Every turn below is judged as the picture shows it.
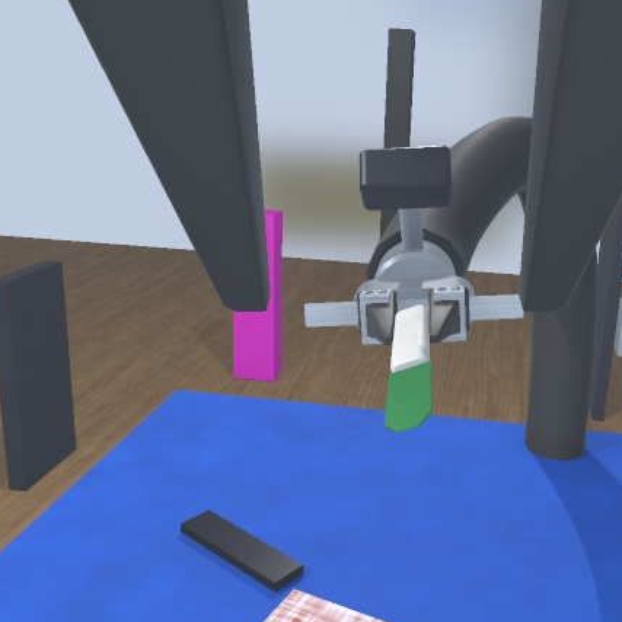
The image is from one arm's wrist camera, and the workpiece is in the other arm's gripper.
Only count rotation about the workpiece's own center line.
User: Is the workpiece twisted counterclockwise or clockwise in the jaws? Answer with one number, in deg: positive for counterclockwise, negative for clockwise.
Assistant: 17.2
